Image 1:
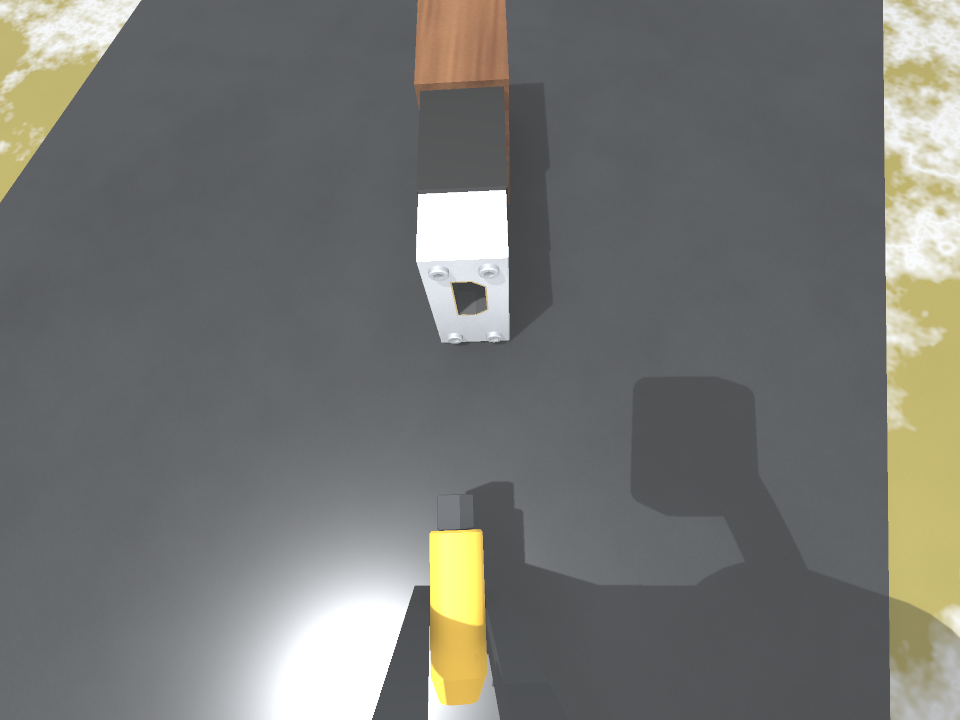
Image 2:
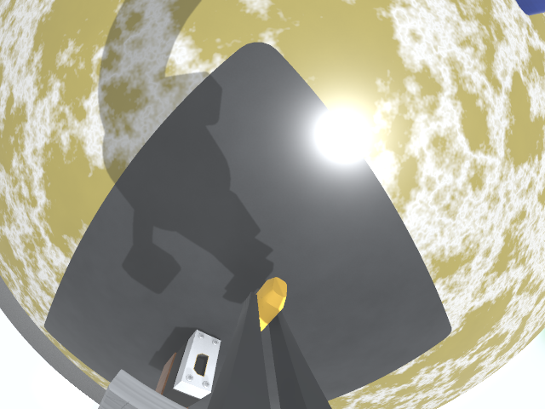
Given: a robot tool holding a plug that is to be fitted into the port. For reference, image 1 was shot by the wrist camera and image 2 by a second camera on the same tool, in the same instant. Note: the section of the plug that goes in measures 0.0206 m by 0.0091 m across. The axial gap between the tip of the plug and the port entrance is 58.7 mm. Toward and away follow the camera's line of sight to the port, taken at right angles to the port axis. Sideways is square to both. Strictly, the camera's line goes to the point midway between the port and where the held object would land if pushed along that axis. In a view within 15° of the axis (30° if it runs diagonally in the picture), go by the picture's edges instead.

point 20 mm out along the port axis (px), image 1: (471, 359)
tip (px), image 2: (241, 332)
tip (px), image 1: (454, 496)
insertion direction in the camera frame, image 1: [-0.01, -0.93, 0.37]
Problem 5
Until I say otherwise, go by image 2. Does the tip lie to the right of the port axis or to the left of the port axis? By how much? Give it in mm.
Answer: 3.3 mm right
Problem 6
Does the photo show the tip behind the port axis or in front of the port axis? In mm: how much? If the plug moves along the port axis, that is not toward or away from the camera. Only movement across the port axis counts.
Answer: 4.6 mm behind
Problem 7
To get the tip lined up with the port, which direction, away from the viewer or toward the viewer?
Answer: toward
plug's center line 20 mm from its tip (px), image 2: (256, 314)
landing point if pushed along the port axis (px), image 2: (207, 363)
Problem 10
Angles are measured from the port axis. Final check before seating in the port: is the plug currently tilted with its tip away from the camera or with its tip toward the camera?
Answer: It is tilted with its tip 3° toward the camera.
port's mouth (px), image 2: (200, 364)
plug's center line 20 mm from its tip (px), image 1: (455, 575)
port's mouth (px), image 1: (470, 299)
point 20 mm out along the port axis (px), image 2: (210, 355)
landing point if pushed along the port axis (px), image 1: (455, 303)
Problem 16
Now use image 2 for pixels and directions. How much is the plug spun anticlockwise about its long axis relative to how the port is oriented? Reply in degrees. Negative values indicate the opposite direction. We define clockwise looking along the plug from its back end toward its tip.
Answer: -8
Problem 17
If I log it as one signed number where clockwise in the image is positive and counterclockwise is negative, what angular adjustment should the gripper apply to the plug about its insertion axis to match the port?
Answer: -8°
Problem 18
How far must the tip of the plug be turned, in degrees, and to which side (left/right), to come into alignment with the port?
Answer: 3 degrees, left
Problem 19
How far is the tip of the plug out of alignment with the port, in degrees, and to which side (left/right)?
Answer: 3 degrees, right
